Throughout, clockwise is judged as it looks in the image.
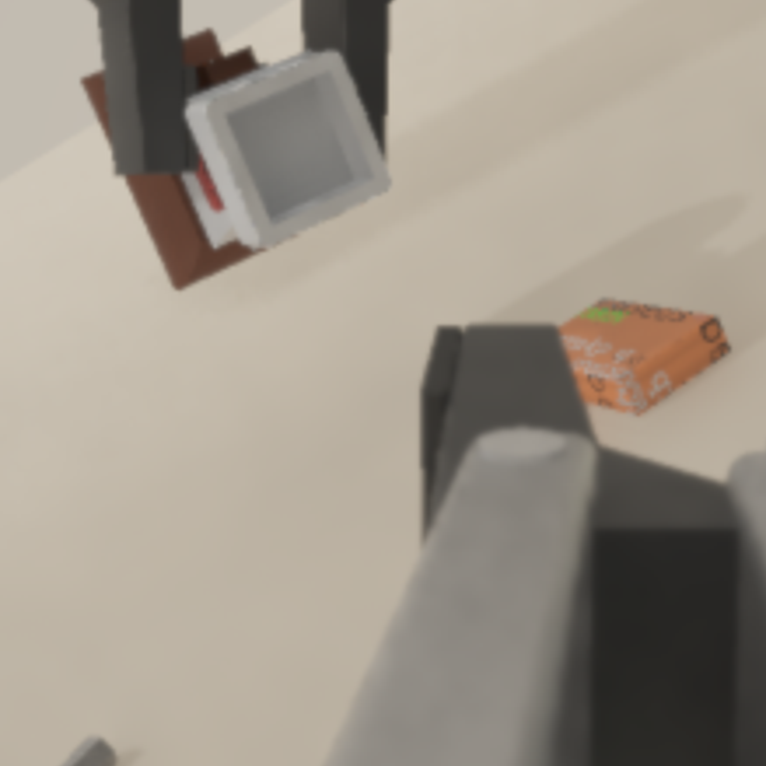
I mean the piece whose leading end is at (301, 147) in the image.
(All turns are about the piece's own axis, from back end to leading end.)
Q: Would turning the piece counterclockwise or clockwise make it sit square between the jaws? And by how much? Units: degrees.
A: clockwise, 22°
